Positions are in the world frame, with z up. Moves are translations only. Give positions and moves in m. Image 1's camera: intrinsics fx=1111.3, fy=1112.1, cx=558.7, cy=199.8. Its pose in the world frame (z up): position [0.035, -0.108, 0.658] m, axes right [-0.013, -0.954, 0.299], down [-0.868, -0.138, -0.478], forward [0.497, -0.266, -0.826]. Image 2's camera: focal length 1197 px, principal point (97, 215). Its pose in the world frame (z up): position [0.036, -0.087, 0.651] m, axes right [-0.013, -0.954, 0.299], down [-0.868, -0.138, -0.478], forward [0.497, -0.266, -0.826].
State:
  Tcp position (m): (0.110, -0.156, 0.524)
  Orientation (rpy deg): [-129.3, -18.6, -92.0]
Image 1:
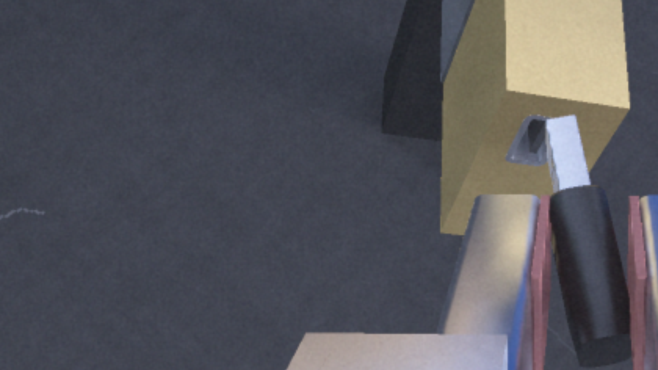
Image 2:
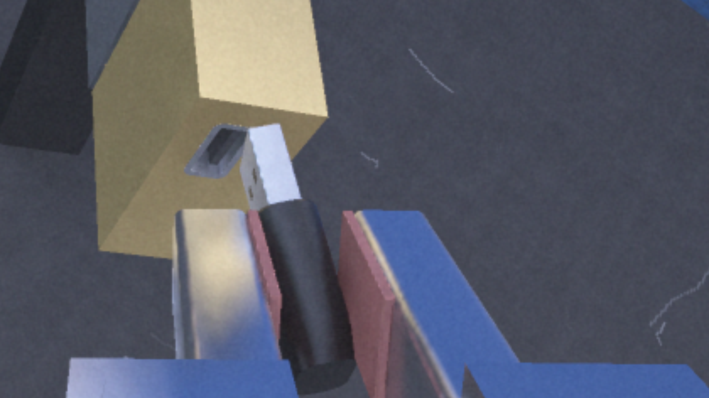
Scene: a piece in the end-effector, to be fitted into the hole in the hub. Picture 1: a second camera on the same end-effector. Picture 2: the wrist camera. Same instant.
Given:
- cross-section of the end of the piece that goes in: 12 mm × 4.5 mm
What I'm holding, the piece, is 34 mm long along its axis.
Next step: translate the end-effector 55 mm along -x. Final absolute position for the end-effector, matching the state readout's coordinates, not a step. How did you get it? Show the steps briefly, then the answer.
Now at (0.110, -0.156, 0.524)
Move by (-0.055, 0.000, 0.000)
x: 0.110 - 0.055 = 0.055
y: -0.156 + 0.000 = -0.156
z: 0.524 + 0.000 = 0.524
Final answer: (0.055, -0.156, 0.524)

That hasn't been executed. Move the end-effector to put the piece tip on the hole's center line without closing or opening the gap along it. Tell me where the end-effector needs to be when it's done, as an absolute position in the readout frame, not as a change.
(0.110, -0.156, 0.512)
